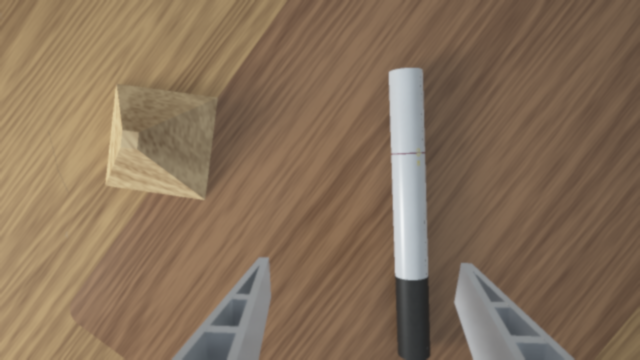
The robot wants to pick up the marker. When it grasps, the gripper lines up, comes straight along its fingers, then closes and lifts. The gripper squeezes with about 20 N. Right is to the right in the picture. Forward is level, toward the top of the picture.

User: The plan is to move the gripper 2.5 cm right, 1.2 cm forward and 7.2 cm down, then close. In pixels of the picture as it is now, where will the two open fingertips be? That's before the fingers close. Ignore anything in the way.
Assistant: [342, 211] and [465, 214]

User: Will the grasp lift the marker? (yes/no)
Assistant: yes

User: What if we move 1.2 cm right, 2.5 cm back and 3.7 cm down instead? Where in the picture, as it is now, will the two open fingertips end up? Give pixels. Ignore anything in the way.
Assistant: [312, 310] and [458, 315]
